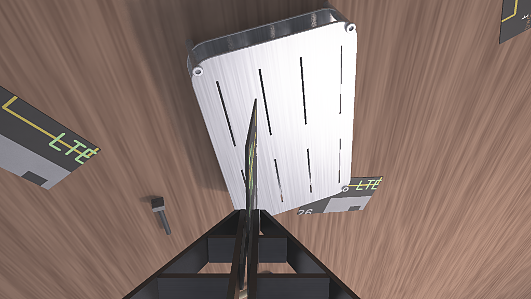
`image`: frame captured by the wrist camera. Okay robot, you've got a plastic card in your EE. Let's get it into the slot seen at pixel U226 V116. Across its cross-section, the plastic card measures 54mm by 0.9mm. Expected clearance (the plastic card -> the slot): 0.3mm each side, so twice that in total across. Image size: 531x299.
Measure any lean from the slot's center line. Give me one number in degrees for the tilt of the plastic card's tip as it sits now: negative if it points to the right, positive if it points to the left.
-8°

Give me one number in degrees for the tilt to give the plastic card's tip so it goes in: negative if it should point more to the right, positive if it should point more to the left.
+8°

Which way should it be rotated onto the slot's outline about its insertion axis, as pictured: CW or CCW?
CCW

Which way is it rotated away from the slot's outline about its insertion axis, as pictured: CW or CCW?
CW

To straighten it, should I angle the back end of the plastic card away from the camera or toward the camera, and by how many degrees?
Away from the camera, 31 degrees

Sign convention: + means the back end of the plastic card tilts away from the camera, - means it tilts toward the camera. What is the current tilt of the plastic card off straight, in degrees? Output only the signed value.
-31

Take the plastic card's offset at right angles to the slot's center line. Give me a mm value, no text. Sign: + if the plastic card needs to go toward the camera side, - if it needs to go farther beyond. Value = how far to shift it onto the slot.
-18.7

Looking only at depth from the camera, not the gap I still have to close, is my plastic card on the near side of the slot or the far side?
It's on the near side.

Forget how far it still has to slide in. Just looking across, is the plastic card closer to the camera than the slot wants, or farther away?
closer

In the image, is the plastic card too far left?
No

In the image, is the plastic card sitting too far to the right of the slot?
Yes

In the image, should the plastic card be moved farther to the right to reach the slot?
No
